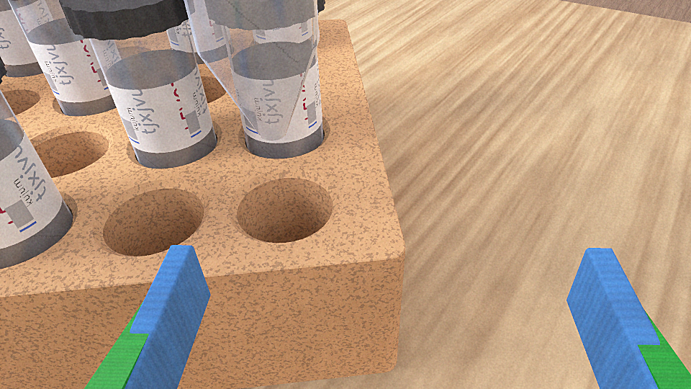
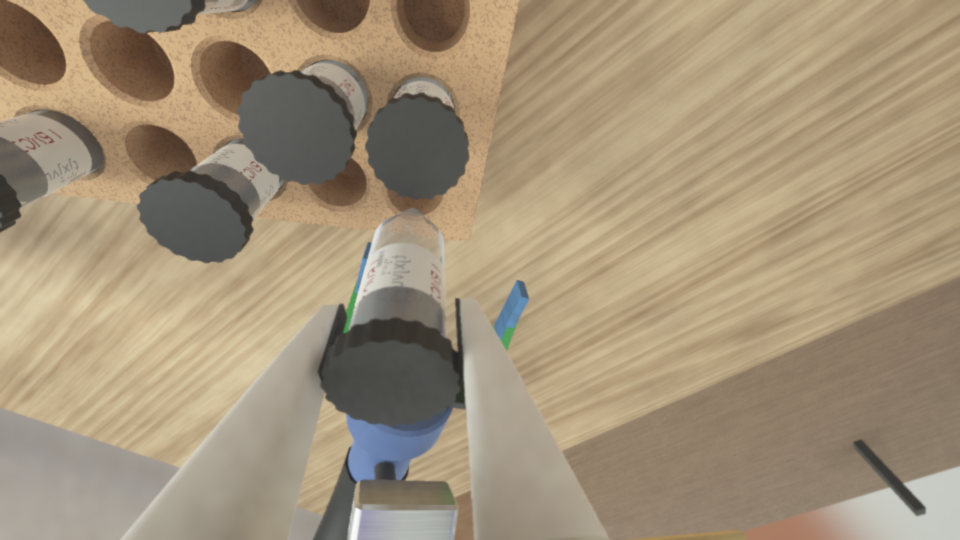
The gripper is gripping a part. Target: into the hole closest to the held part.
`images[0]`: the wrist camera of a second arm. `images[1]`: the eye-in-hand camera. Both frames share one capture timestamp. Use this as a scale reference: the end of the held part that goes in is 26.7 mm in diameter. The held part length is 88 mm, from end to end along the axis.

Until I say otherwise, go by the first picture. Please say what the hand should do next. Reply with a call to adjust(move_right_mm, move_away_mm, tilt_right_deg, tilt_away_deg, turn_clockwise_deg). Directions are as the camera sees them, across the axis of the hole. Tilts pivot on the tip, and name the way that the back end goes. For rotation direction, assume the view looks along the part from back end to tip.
adjust(0.0, -0.3, 0, 0, 0)
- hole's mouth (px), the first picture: [284, 202]
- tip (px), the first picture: [273, 133]
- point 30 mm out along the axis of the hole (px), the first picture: [269, 110]
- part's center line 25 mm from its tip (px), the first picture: [257, 36]
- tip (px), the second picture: [412, 215]
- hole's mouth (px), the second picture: [415, 192]
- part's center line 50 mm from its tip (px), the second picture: [403, 288]
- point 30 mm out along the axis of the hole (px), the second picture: [411, 223]
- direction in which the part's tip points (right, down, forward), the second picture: [-0.07, -0.59, 0.81]
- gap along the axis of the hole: 23.3 mm
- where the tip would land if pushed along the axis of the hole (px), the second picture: [415, 192]
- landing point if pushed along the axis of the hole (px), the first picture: [284, 202]
